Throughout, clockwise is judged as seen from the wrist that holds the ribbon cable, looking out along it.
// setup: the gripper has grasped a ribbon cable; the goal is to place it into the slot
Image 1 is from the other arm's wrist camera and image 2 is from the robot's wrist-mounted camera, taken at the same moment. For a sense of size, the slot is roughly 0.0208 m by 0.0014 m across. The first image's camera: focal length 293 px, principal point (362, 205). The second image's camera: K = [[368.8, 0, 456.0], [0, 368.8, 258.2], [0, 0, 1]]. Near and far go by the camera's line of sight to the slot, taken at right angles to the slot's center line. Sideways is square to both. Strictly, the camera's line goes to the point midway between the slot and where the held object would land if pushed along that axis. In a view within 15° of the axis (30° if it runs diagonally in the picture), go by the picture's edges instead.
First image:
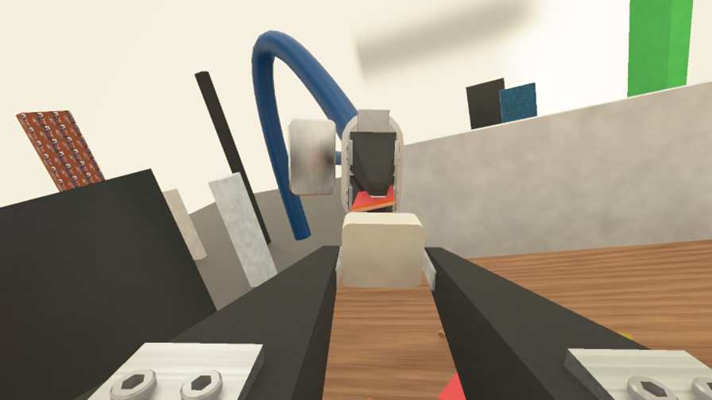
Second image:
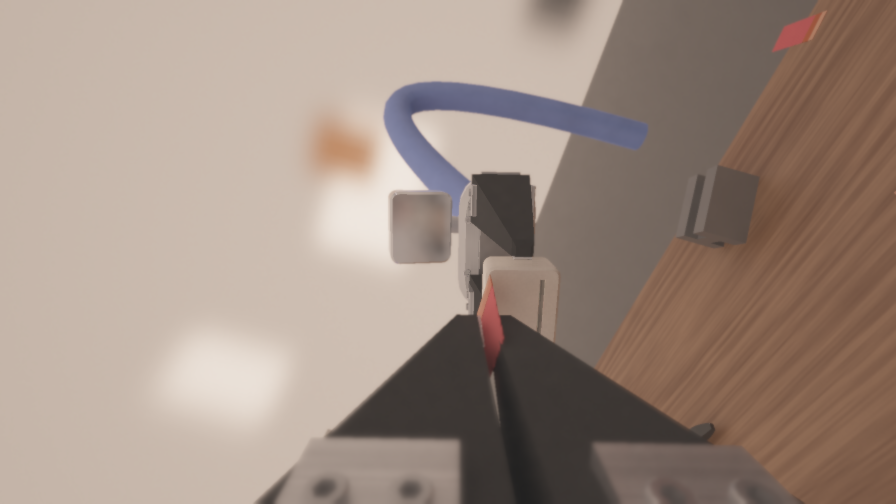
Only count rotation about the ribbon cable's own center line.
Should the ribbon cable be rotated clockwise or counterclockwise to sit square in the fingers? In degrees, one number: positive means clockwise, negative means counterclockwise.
-14
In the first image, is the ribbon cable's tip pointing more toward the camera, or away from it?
Toward
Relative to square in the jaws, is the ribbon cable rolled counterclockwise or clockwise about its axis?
Clockwise
